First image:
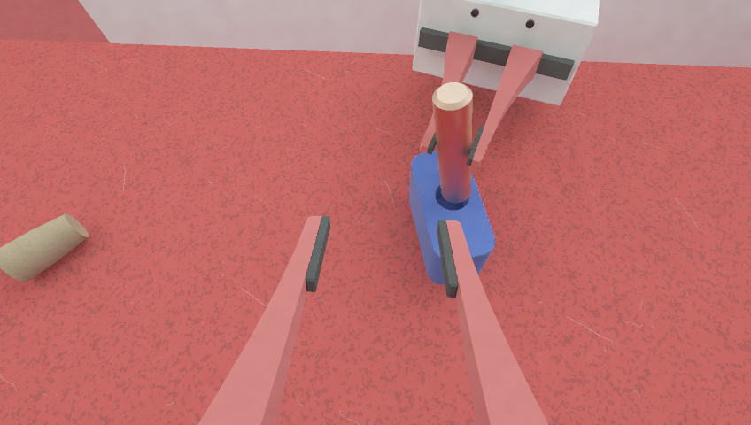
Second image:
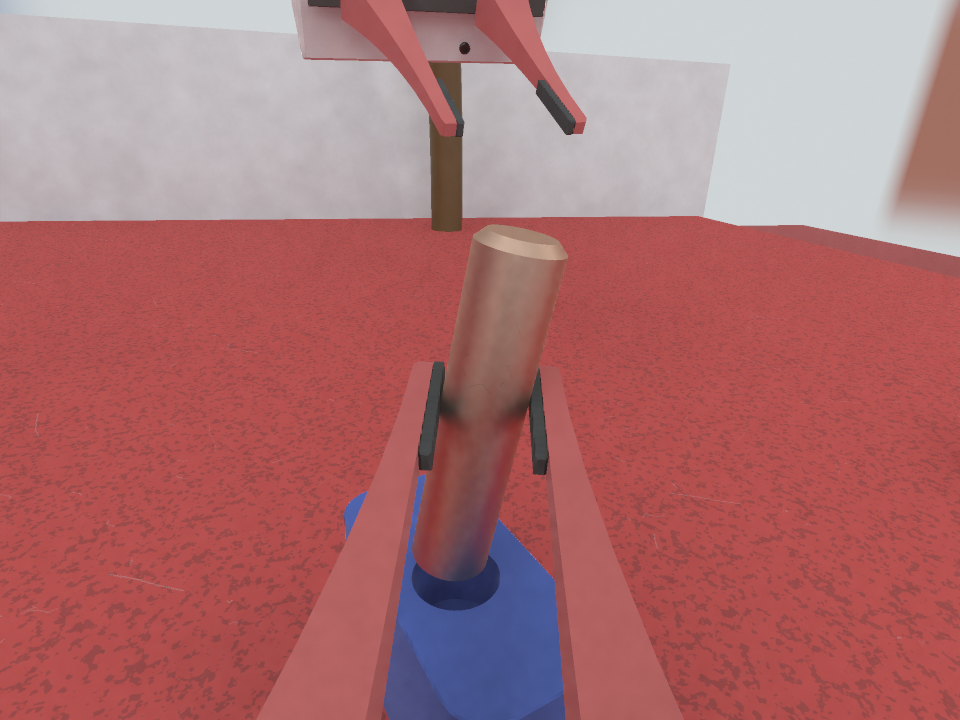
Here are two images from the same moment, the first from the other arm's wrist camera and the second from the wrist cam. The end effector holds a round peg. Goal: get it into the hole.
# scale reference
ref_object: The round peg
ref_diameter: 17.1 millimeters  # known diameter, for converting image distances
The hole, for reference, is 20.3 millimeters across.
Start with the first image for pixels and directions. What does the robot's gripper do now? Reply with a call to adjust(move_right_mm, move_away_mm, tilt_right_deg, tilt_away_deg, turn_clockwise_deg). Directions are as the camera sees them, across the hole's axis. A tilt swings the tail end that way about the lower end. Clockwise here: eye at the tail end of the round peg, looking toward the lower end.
adjust(-1.8, 0.4, 10, -1, 0)
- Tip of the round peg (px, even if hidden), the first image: [456, 192]
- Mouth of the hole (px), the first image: [452, 195]
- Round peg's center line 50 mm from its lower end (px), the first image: [453, 132]
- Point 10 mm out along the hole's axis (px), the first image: [454, 186]
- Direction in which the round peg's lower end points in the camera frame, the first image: [0.19, 0.53, 0.83]
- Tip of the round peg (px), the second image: [448, 558]
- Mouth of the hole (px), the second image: [456, 575]
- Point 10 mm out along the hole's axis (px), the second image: [456, 540]
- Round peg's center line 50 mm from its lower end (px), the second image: [494, 359]
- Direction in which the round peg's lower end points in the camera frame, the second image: [-0.20, 0.90, 0.39]
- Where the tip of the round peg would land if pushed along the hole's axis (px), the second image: [448, 574]
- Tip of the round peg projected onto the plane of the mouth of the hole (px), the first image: [455, 196]
